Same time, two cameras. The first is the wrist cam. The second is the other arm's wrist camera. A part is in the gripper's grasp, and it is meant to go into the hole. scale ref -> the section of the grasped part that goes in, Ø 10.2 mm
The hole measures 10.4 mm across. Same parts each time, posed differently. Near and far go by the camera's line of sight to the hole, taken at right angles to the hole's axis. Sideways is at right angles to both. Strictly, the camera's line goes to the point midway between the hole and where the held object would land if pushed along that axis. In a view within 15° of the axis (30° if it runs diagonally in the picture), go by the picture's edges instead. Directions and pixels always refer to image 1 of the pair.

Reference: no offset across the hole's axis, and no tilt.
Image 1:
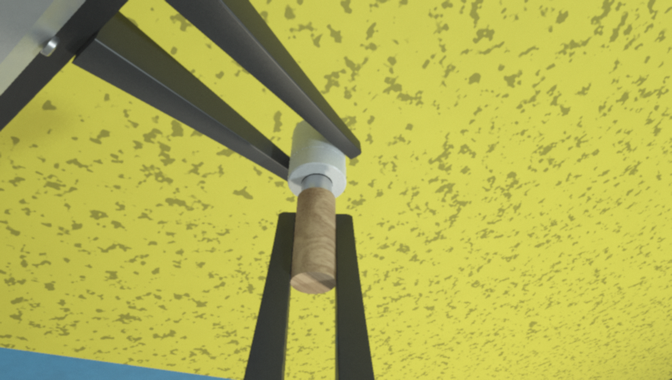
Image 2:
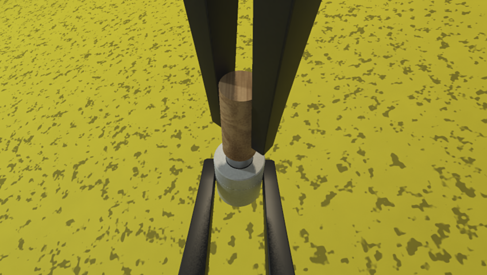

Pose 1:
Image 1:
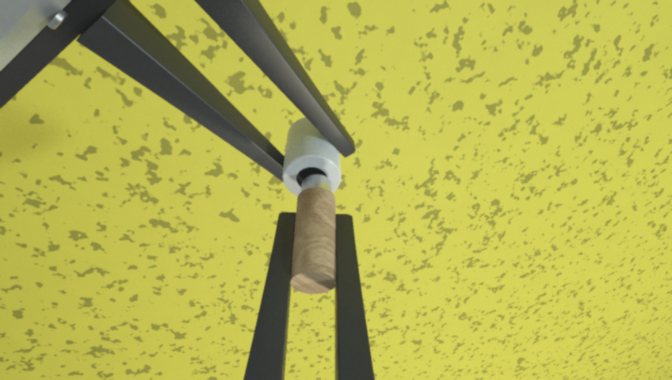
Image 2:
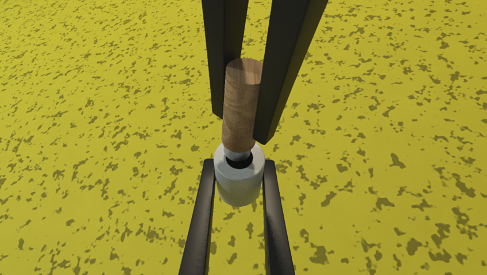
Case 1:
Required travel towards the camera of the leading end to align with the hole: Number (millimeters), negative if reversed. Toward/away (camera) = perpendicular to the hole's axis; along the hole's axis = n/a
1
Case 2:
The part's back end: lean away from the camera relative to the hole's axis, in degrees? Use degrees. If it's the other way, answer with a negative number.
6
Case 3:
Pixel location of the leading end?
(316, 184)
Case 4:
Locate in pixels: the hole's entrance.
(311, 179)

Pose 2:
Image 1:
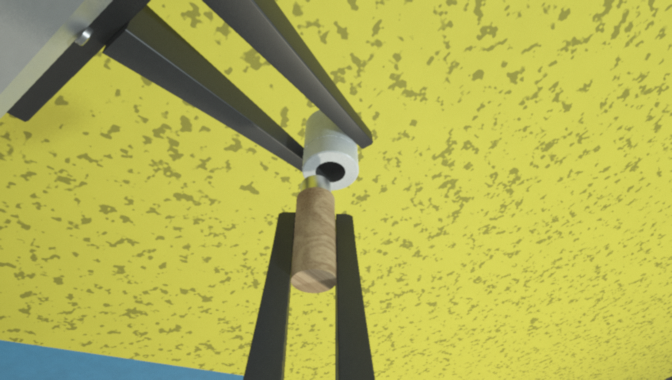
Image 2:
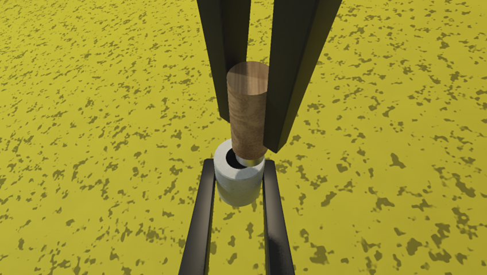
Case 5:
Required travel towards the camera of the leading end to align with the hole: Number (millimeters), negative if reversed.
0
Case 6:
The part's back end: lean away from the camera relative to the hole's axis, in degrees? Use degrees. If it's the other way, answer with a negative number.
-2
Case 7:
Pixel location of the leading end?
(315, 185)
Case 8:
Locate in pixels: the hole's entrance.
(330, 172)

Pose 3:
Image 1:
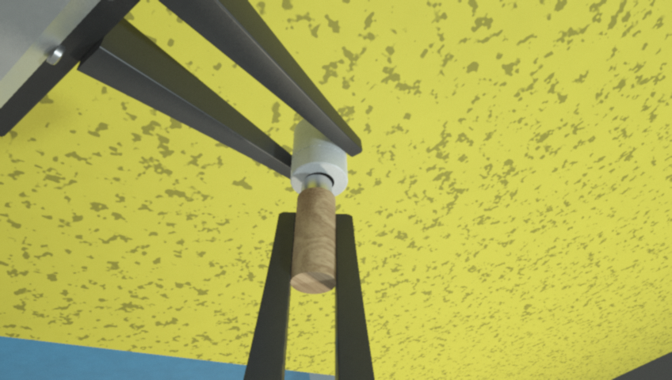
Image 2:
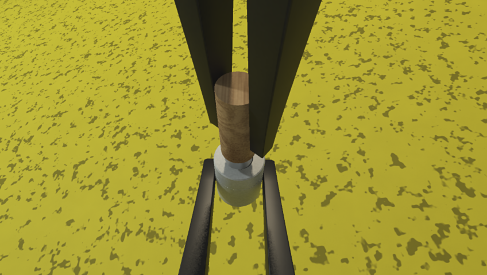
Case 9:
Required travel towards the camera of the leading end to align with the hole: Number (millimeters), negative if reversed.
-1
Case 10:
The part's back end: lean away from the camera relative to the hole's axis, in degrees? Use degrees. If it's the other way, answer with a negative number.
-2
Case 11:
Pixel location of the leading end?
(316, 184)
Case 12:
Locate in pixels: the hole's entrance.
(319, 182)

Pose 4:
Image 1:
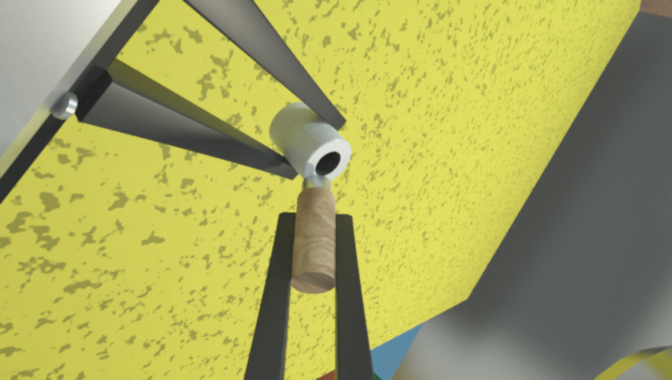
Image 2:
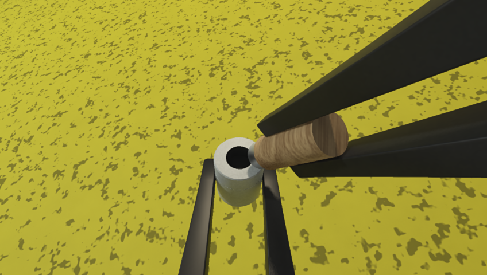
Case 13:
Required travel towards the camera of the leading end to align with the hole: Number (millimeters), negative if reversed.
0
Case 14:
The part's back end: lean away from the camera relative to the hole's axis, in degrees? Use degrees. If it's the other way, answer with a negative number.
-18
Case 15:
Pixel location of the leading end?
(316, 184)
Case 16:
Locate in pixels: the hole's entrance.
(328, 163)
